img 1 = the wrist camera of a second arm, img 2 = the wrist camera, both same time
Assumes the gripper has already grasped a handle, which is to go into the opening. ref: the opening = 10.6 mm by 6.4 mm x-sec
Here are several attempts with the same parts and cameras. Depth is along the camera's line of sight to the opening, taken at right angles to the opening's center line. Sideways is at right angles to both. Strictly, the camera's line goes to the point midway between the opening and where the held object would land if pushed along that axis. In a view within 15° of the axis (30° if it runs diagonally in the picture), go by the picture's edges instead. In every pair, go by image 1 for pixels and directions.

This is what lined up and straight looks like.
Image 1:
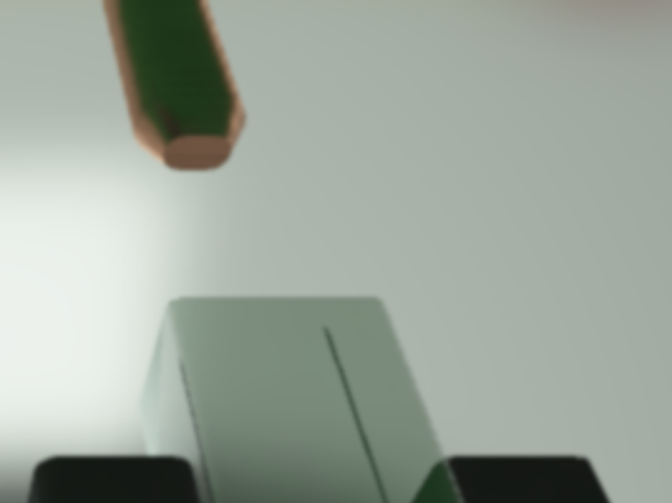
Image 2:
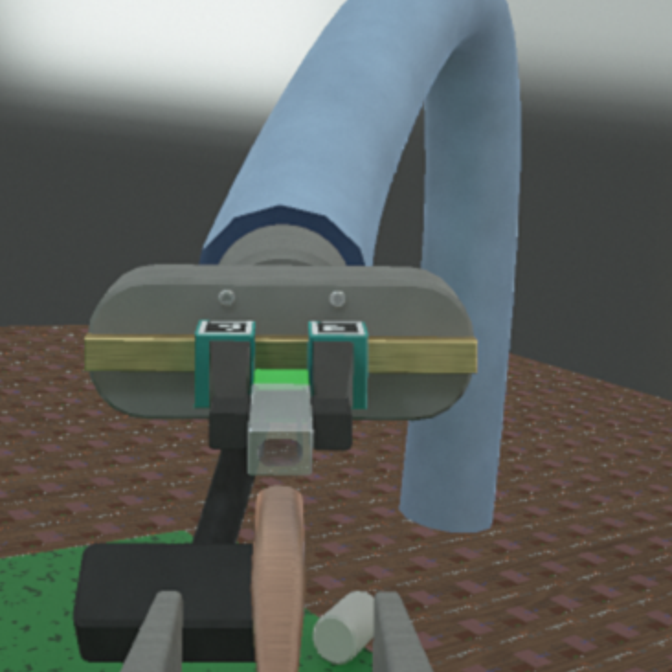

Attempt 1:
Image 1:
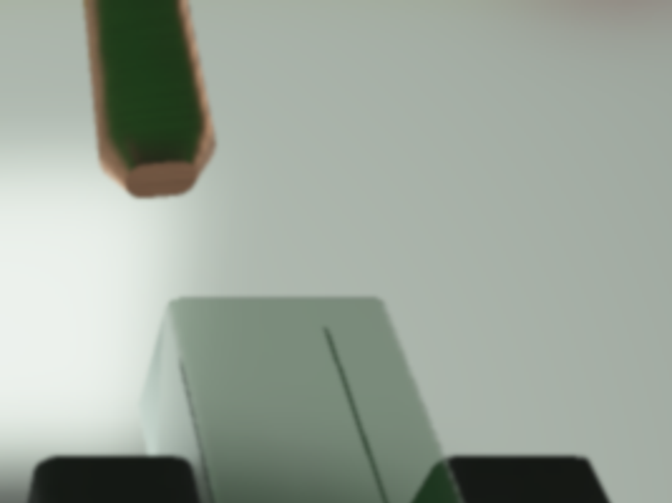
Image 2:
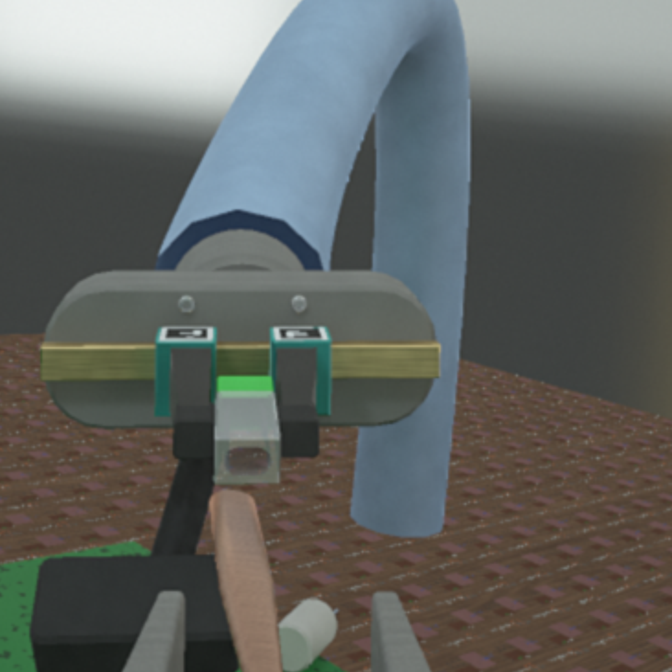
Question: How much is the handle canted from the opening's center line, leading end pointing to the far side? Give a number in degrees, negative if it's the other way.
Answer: -2

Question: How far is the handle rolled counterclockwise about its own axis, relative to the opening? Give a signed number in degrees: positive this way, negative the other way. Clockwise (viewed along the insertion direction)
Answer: -9

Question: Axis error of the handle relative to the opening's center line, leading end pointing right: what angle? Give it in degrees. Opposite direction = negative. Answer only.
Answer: -3

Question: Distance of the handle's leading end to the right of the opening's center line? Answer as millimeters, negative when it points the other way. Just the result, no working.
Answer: -3.3

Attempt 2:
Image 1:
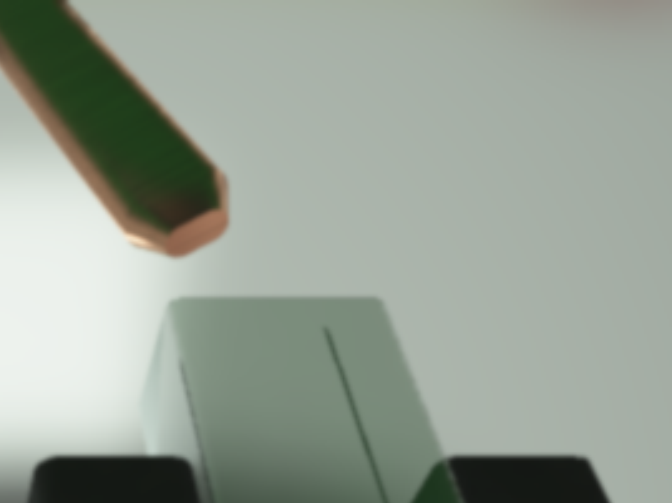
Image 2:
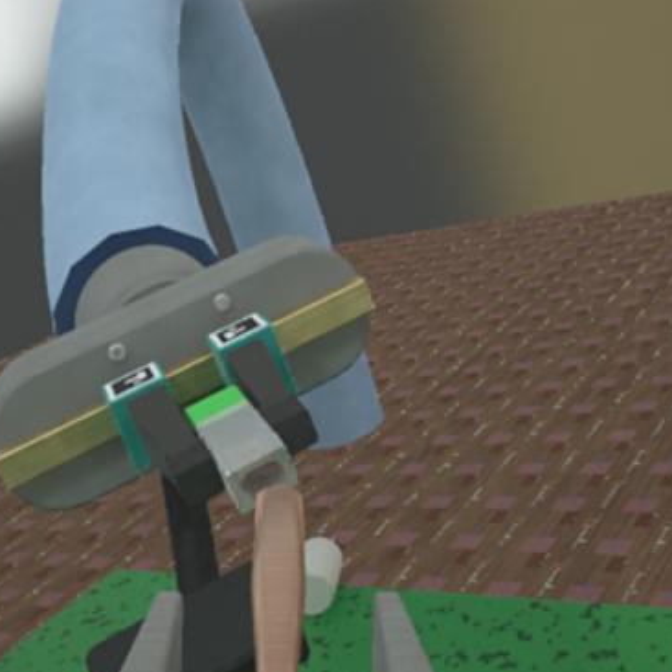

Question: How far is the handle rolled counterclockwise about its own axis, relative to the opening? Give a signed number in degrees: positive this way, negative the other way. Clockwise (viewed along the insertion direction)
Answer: -23

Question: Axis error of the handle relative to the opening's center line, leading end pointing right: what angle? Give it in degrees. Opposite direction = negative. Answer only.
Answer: 16

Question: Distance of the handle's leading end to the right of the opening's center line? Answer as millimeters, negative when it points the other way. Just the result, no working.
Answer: -1.7

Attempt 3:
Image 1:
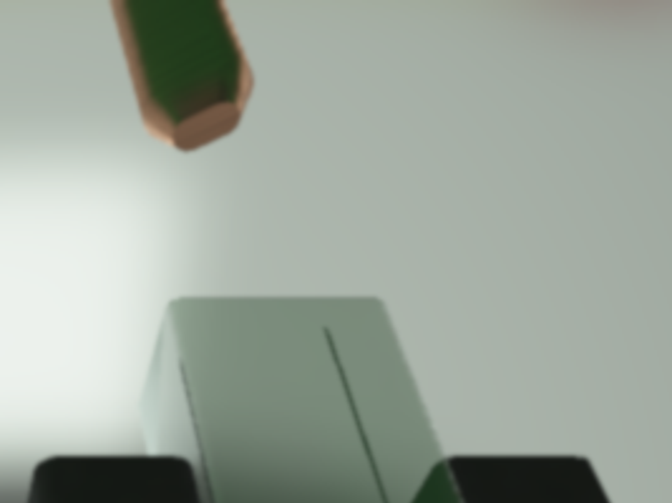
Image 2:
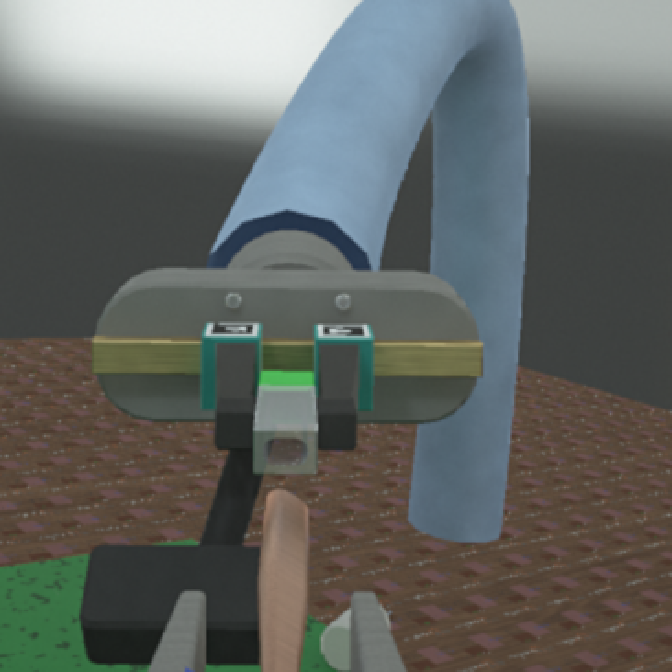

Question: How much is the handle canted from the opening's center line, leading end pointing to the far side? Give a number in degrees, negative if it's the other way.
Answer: 0

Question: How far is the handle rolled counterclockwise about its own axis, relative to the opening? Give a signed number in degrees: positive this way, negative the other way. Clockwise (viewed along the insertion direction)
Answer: -30

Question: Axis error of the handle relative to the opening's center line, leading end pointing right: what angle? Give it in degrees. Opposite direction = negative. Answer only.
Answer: 1

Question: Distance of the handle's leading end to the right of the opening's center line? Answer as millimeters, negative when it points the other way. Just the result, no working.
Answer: 1.2

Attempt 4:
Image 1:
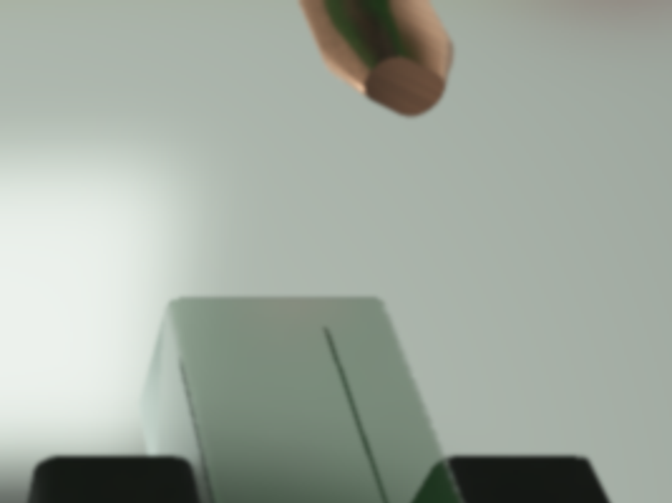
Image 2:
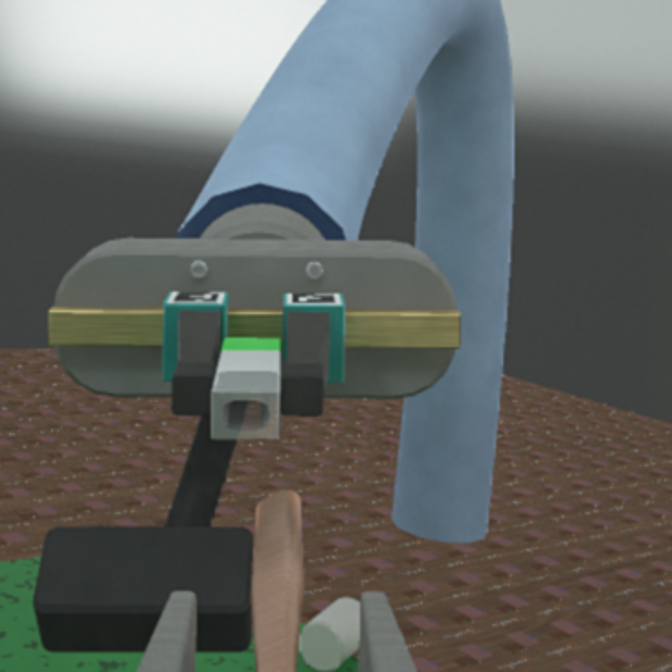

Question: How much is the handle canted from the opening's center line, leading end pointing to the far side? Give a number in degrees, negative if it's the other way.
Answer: 0

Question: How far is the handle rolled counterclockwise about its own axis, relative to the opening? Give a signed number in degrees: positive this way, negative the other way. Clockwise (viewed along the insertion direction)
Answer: 24

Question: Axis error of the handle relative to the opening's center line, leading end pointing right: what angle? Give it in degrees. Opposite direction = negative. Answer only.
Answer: 0

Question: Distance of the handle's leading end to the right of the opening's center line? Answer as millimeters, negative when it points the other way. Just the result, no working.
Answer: 14.3
